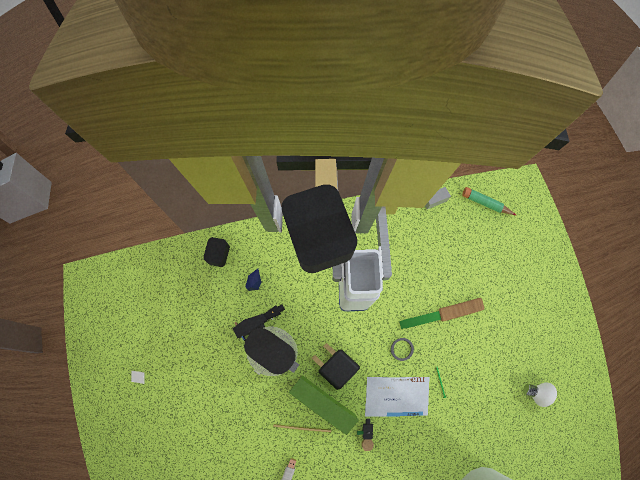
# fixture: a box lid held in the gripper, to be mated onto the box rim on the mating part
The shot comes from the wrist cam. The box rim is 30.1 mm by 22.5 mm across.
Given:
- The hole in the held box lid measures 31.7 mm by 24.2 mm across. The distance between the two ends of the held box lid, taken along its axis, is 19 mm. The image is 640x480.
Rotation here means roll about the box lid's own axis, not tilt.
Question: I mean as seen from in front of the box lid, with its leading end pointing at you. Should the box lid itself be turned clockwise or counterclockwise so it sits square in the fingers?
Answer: counterclockwise

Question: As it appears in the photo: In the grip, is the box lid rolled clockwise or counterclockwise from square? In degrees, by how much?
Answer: 20.6° counterclockwise

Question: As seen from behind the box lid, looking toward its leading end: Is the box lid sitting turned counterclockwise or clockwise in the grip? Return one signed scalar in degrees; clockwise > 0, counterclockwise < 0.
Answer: -20.6

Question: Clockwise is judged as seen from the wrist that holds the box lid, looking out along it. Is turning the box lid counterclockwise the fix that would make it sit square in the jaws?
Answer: no
